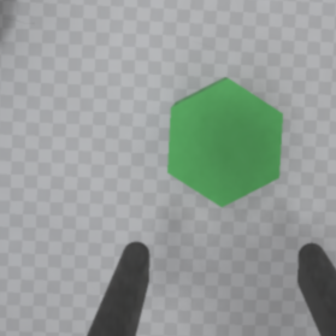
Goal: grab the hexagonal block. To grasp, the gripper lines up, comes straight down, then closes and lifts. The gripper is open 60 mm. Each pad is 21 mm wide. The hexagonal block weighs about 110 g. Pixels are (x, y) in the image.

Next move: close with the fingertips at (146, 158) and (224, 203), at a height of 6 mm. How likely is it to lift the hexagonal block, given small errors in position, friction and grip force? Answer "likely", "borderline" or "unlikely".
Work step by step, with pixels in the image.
Way in: clear.
The fingers overlap it by 26 mm from their tips.
They only catch its edge, so the first finger pushes it aside.
Answer: unlikely
